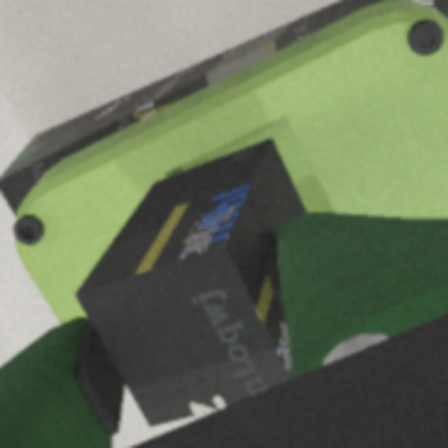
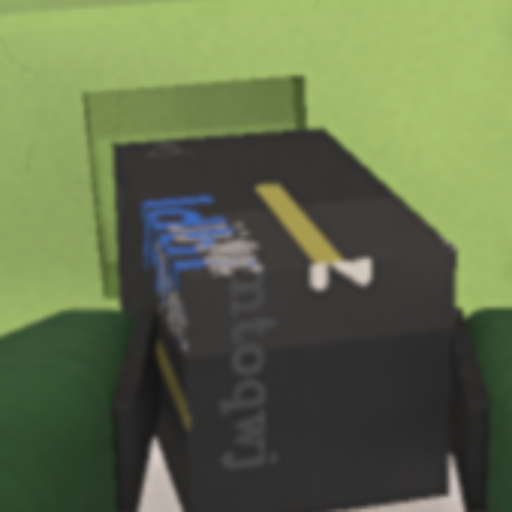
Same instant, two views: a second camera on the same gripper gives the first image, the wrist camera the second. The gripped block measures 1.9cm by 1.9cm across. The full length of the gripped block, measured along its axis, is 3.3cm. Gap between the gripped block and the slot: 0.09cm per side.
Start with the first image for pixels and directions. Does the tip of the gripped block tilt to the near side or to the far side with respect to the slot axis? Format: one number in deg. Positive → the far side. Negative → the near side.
-4.1
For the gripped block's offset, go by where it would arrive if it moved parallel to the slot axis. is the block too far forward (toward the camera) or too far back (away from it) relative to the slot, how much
too far forward, 0.9 mm
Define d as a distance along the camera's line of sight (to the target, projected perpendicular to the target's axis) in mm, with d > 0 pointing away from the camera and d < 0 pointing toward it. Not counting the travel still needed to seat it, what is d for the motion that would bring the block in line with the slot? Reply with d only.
0.9
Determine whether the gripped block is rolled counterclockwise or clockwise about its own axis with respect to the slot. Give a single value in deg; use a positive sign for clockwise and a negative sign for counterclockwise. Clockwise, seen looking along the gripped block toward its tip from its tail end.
2.7
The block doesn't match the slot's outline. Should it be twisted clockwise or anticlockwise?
anticlockwise
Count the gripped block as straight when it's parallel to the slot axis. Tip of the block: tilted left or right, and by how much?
Right by 6.6°
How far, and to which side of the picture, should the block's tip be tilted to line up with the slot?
6.6° to the left
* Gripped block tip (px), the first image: [239, 217]
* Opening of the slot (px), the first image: [254, 202]
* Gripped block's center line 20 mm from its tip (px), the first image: [209, 285]
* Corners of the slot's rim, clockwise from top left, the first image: [164, 173], [285, 114], [345, 231], [226, 283]
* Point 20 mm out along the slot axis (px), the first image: [247, 257]
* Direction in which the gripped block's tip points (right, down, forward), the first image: [0.24, -0.39, 0.89]
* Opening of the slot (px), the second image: [202, 189]
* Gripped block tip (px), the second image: [222, 236]
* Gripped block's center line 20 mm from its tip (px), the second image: [277, 321]
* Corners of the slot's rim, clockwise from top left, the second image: [82, 92], [304, 74], [315, 279], [103, 300]
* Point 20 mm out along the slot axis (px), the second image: [218, 263]
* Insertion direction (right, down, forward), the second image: [-0.13, -0.30, 0.95]
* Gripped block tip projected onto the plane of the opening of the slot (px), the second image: [214, 205]
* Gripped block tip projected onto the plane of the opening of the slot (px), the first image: [243, 195]
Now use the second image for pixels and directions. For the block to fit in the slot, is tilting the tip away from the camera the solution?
Yes
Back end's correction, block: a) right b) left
b
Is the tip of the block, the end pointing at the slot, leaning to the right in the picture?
No
